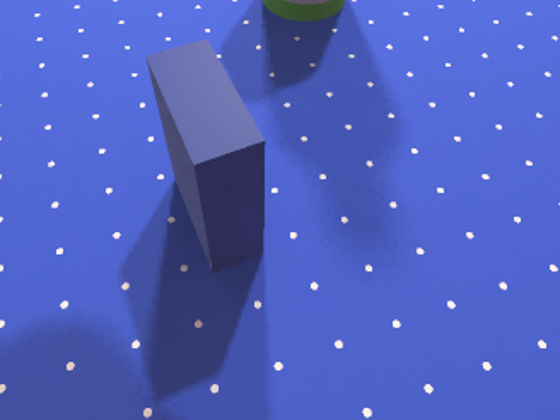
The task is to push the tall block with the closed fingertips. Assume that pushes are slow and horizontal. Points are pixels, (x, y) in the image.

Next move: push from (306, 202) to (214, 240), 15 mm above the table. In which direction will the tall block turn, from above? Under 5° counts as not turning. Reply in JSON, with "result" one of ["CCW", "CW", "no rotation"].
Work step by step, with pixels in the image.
In the image, it goes mostly left.
The center of mass is at (210, 163). Projected to the push's height, it's at (214, 198).
The push's line passes below the center of mass.
Pushing left, below the center of mass, turns it clockwise.
Answer: {"result": "CW"}
